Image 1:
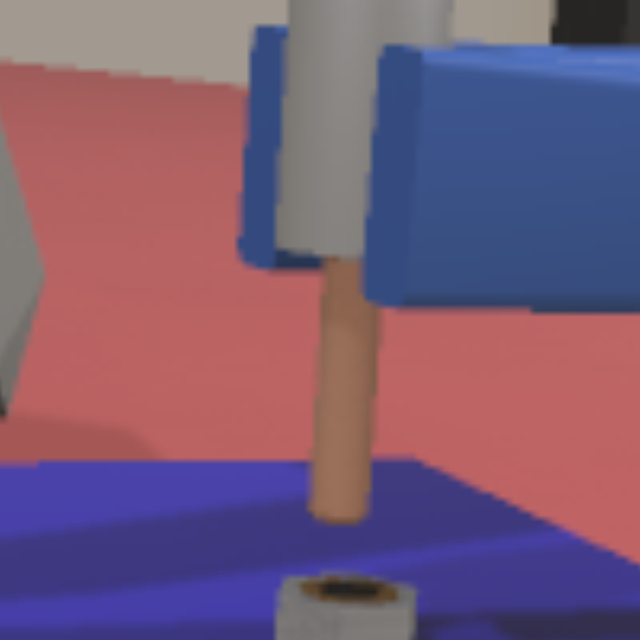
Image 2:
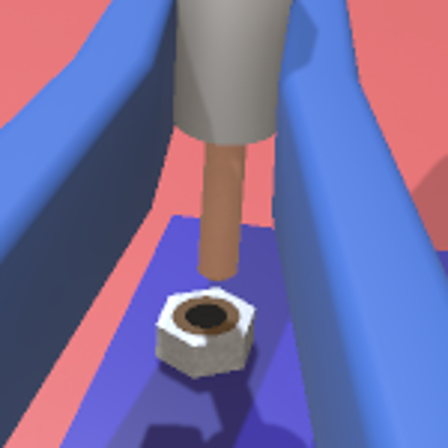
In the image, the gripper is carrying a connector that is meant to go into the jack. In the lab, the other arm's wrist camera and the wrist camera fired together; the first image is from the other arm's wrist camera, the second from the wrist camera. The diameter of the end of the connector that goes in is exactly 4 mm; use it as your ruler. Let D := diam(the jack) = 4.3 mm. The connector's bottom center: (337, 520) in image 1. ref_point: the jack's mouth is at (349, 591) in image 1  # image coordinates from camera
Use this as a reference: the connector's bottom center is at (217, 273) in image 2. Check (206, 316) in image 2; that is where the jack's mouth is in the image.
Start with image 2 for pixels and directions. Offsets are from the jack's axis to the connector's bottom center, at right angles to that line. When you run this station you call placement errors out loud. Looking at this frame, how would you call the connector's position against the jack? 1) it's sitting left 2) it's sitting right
2
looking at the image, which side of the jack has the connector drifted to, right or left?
right
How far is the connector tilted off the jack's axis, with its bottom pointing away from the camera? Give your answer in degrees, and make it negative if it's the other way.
0
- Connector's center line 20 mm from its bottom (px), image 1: (357, 220)
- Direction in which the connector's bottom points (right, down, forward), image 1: [-0.09, 0.97, 0.21]
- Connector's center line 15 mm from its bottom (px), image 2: (225, 145)
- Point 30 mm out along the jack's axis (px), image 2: (214, 53)
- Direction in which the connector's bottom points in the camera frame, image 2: [-0.11, 0.89, 0.44]
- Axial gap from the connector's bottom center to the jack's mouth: 4.7 mm
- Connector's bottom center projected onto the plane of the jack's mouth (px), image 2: (216, 312)
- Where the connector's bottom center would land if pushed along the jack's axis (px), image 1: (332, 588)
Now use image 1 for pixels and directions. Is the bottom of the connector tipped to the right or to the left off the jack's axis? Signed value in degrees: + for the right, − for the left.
1
